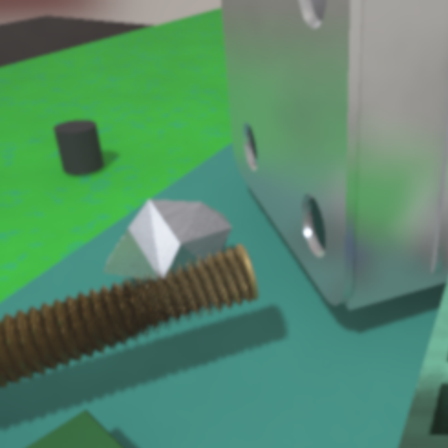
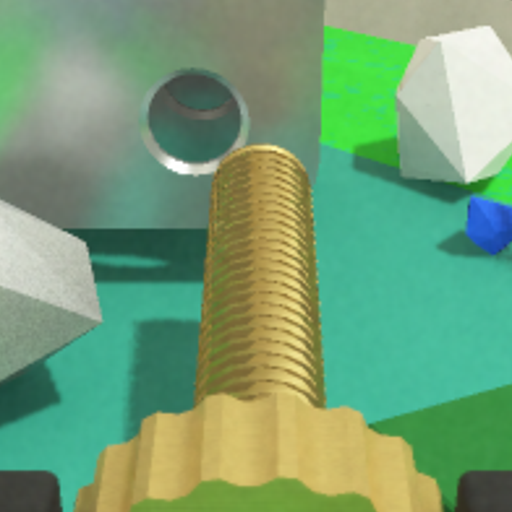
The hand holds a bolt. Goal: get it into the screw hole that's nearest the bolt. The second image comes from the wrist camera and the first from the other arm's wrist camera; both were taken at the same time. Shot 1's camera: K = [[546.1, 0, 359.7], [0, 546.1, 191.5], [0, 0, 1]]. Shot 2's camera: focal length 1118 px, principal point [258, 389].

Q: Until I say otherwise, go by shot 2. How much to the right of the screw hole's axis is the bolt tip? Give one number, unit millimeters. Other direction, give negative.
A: 15

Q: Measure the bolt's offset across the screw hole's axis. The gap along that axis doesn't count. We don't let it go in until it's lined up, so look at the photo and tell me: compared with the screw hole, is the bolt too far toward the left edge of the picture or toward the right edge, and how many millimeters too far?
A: Toward the right edge, 15 mm

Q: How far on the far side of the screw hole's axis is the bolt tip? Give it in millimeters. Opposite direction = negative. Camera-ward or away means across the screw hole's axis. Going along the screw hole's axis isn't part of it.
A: 2

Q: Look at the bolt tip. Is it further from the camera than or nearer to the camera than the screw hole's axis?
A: further

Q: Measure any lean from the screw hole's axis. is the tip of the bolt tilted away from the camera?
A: no
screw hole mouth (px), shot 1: [313, 225]
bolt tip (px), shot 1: [249, 271]
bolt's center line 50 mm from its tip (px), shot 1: [85, 324]
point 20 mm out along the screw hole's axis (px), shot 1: [260, 236]
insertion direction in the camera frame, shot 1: [0.90, -0.17, 0.41]
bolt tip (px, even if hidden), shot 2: [260, 187]
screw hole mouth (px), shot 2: [194, 122]
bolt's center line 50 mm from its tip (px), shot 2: [260, 335]
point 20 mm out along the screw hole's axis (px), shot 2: [189, 156]
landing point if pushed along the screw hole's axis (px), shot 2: [260, 137]
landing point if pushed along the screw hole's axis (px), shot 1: [328, 252]
